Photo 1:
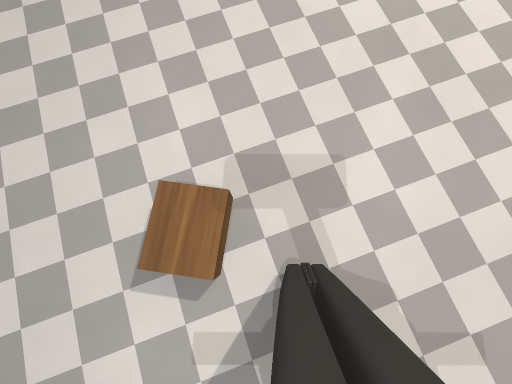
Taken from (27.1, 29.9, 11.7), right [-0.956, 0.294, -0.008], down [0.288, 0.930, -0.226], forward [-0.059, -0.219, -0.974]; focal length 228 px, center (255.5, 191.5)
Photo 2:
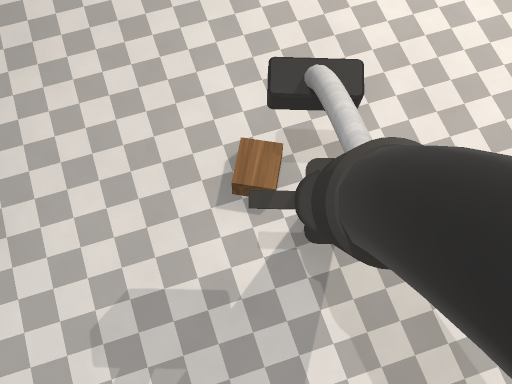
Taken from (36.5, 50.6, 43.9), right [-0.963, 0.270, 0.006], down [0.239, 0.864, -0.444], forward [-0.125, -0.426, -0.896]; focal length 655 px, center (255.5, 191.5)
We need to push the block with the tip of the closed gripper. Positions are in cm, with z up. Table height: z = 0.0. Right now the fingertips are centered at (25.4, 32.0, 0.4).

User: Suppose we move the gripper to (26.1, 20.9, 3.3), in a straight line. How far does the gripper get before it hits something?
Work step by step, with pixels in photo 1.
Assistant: Path of the gripper's tip: (304, 278) to (218, 42)
Height above the table: 0.4 cm to 3.3 cm
Nothing is in the way.
Answer: All the way
